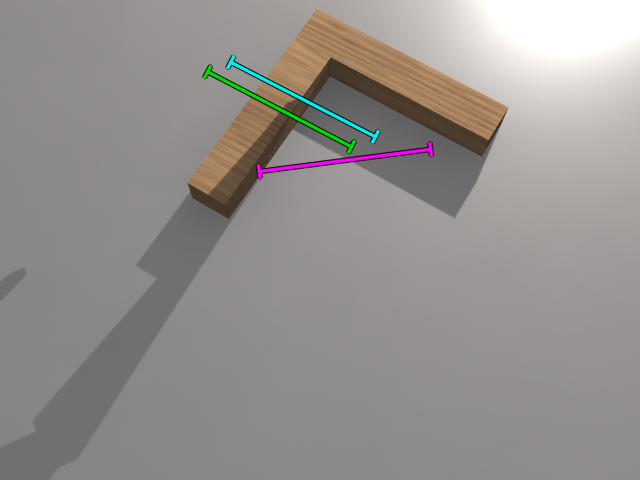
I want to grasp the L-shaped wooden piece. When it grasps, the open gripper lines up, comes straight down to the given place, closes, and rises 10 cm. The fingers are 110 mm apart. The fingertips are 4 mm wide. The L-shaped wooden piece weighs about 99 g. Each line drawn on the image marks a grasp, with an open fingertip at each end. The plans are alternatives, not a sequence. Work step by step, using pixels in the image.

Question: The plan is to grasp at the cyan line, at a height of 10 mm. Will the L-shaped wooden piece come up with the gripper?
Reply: Open fingertips: (230, 62) and (375, 136)
Way in: clear.
The fingers overlap it by 12 mm from their tips.
Width at the pads: 27 mm
Once gripped, the pads press on it head-on.
Weight: about 99 g
Center of mass: (336, 102), 33 mm horizontally from the middle of where it's gripped
The pads can hold that.
Answer: Yes

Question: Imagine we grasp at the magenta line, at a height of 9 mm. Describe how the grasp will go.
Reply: Open fingertips: (259, 171) and (430, 149)
Way in: a finger hits the L-shaped wooden piece at (256, 160).
Answer: A finger hits the L-shaped wooden piece on the way in.
